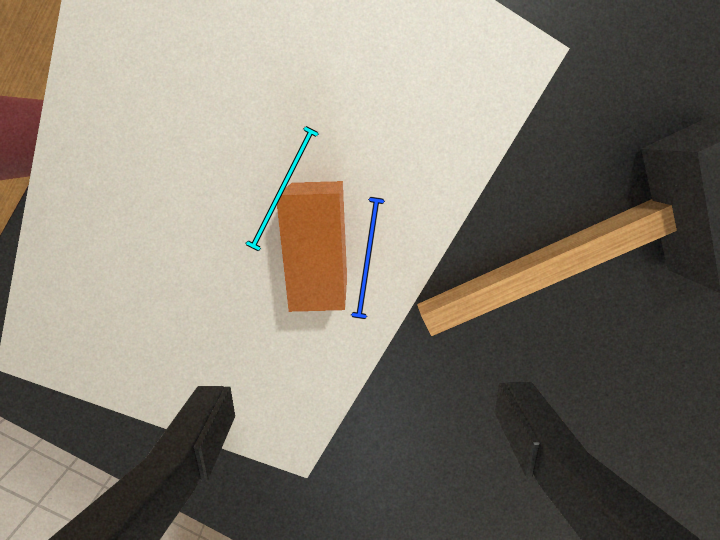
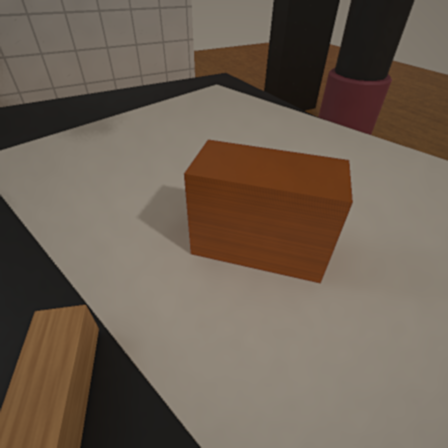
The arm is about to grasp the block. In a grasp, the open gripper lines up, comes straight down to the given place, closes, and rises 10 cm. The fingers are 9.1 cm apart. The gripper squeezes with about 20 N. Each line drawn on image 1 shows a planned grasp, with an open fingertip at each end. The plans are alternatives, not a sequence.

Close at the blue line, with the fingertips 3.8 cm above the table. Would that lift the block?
No

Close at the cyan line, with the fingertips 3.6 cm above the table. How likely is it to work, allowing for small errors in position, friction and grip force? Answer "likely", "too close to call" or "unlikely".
unlikely
